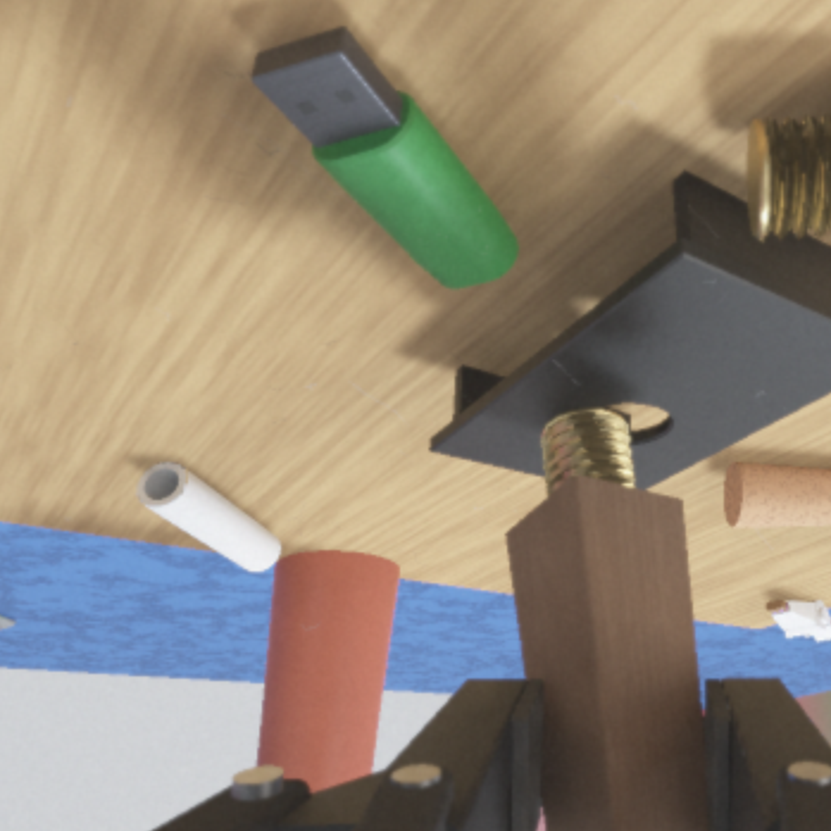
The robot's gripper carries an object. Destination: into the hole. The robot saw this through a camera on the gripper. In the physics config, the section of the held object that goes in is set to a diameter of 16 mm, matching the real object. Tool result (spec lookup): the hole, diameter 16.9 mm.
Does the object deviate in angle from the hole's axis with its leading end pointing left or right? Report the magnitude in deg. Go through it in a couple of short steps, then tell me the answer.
Leading end at (584, 429)
50 mm back along its center line: (615, 706)
If it were straight, that would be at (587, 717)
The difference has a component of 28.7 px right
At about 6.52 px/mm, that's 28.7 / 6.52 = 4.4 mm
Its tail end leans asin(4.4 / 50) = 5° that way, so its leading end points left
Answer: 5° left
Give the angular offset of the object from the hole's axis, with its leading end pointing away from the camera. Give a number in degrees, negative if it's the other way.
7
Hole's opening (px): (625, 426)
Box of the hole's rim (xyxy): [579, 405, 670, 444]
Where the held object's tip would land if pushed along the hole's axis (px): (584, 423)
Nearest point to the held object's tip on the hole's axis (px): (625, 432)
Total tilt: 9°
